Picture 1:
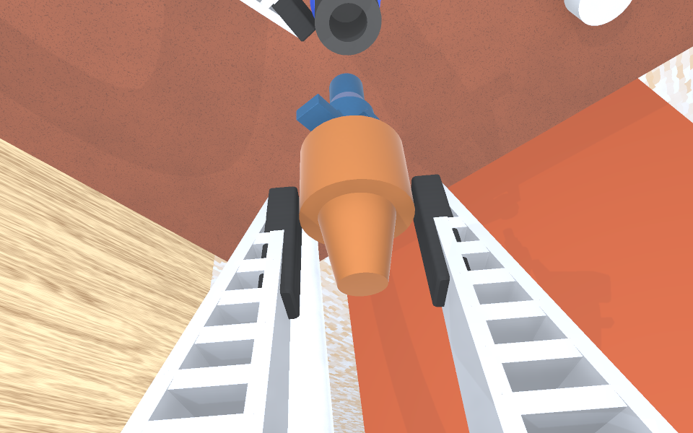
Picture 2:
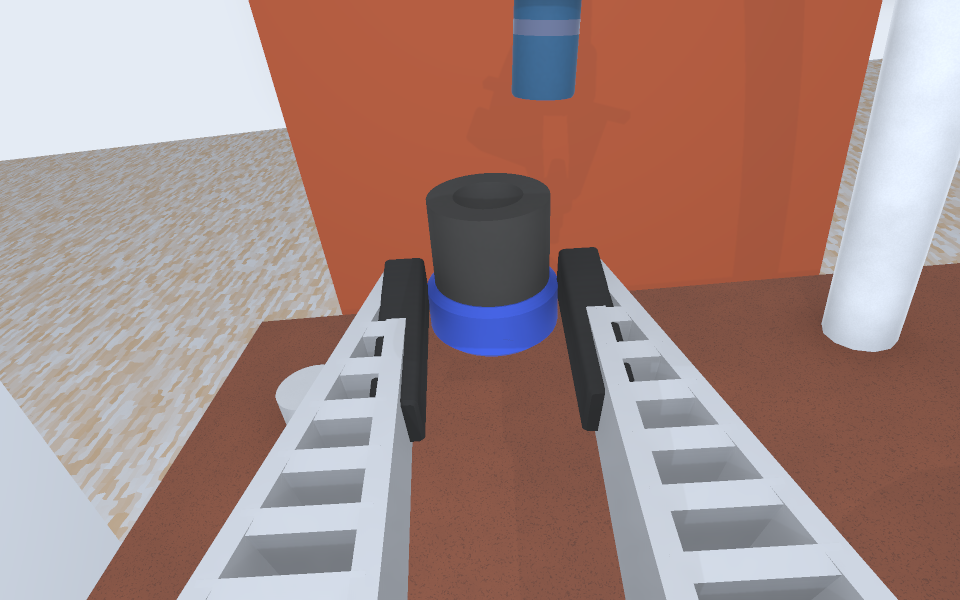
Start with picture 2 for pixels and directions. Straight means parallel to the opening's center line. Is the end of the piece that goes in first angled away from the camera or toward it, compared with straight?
toward
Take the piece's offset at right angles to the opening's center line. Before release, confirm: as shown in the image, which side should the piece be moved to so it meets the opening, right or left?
Left
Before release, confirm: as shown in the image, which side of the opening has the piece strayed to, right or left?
Right
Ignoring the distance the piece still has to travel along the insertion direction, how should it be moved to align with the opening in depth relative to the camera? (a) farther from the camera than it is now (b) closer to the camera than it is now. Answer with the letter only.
b
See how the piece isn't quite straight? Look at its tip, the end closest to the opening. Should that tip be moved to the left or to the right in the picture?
Right
